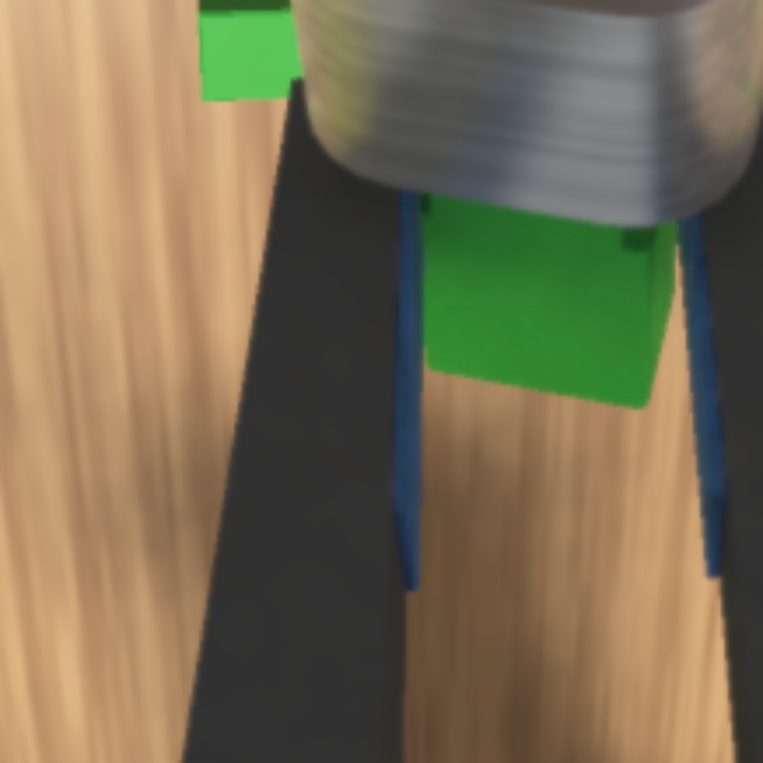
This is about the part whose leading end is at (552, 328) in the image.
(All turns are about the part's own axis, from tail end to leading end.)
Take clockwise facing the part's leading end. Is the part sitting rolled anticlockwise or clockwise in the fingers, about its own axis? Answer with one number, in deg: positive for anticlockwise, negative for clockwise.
14.8
